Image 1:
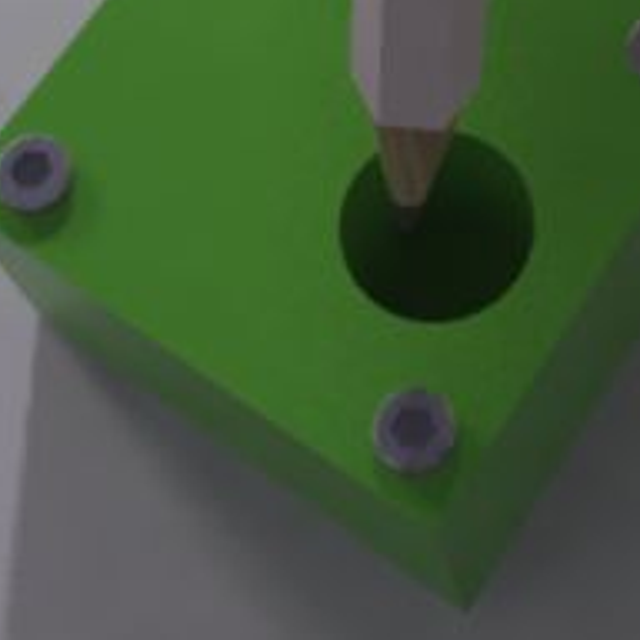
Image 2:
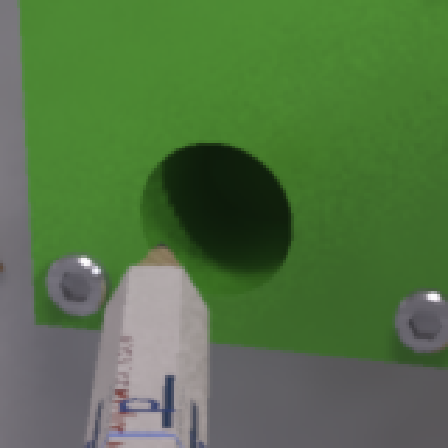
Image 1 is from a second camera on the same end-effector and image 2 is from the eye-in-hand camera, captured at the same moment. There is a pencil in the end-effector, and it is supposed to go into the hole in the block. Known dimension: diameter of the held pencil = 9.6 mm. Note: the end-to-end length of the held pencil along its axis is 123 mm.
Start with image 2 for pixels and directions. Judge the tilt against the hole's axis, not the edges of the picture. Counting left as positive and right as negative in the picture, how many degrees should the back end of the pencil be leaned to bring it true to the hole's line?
14.7°
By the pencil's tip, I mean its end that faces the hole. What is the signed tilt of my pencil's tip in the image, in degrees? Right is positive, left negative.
-14.7°
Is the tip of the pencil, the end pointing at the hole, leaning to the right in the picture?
No
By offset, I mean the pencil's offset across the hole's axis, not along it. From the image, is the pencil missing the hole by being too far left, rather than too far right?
Yes
